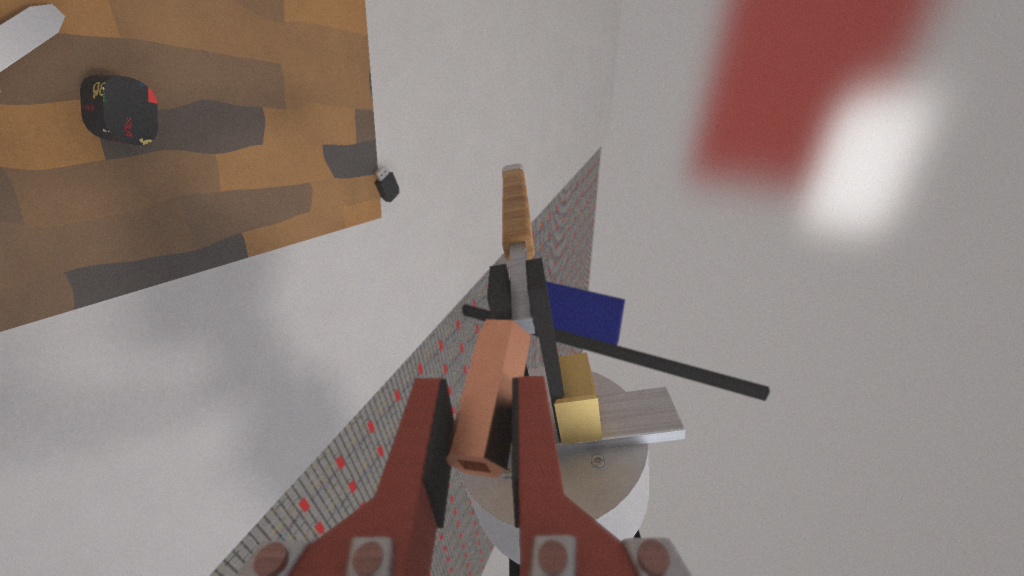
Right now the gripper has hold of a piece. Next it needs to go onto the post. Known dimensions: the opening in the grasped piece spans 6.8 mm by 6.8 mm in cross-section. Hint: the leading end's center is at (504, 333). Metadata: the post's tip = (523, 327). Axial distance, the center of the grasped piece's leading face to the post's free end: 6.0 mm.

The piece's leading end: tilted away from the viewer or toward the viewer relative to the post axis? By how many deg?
13° toward
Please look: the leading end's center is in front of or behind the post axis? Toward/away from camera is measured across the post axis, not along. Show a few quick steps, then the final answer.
Leading end at (504, 333), post at (523, 327)
Gap along the axis ≈ 6.0 mm
Pushed straight on, it lands at (504, 319)
Its miss has a component of 8.0 px toward the viewer
Scale that way ≈ 2.57 px/mm
Offset = 8.0 / 2.57 = 3.1 mm
=> in front
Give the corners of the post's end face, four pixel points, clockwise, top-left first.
(510, 320), (531, 317), (535, 333), (514, 336)
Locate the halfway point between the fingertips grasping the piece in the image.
(482, 405)
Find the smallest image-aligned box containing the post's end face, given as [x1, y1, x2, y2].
[510, 317, 535, 336]
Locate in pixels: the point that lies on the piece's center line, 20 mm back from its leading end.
(489, 398)
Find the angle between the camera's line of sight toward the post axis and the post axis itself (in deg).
41
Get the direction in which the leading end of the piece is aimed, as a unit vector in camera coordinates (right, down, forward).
[0.18, -0.75, 0.64]
